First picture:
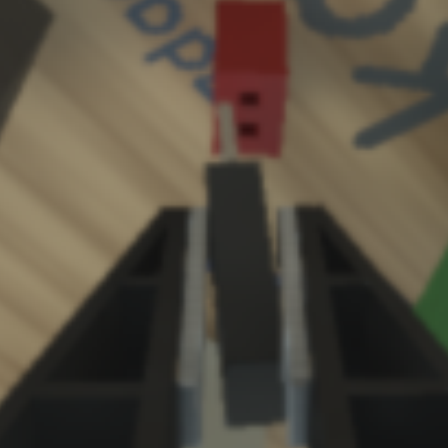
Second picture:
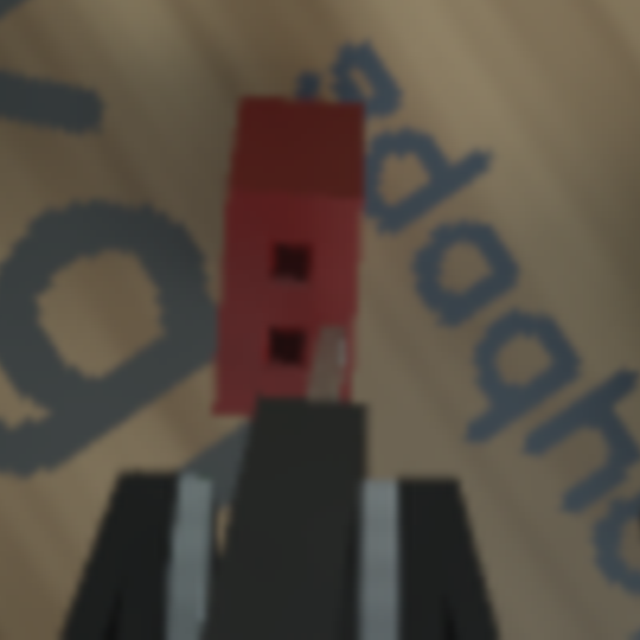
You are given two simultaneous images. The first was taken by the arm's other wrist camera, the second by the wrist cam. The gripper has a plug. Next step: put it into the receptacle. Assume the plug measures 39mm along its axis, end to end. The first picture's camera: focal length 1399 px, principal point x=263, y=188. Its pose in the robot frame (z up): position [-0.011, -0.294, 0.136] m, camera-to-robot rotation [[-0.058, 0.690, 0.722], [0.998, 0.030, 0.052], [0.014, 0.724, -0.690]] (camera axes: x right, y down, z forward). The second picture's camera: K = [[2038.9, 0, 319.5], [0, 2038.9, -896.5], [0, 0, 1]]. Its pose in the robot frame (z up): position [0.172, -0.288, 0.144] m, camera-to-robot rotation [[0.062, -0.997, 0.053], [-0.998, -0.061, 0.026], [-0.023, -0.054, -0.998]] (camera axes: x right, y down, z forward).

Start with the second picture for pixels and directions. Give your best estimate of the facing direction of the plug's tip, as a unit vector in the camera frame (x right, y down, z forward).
[0.11, 0.06, 0.99]
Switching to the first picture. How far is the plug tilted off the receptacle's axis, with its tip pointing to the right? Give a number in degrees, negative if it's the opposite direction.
-5
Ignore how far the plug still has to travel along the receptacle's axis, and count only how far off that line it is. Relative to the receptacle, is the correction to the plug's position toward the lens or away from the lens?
Away from the lens
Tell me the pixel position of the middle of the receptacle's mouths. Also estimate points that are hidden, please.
x=249, y=116
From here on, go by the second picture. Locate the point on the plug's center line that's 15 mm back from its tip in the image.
x=304, y=543
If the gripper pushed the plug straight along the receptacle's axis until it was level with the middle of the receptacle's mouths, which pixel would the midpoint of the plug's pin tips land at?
x=334, y=348
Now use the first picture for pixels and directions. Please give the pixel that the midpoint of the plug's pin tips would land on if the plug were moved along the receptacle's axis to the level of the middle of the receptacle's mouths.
x=224, y=101
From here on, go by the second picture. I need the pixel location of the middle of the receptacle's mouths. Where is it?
x=288, y=306
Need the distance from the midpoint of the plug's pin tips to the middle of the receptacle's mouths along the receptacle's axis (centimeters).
0.38
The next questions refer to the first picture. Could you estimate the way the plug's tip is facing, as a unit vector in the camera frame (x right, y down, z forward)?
[-0.10, -0.72, 0.68]
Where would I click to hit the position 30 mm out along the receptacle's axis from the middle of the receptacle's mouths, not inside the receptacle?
x=251, y=312
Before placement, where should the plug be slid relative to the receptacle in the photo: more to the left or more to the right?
It should be slid more to the right.
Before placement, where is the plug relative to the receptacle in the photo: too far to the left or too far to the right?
It's too far to the left.
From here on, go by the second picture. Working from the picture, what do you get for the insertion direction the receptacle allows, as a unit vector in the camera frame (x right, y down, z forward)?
[0.02, 0.05, 1.00]
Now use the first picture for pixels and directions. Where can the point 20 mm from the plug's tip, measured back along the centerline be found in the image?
x=239, y=252
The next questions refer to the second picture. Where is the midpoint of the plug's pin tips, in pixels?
x=333, y=383
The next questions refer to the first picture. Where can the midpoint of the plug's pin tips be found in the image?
x=224, y=123
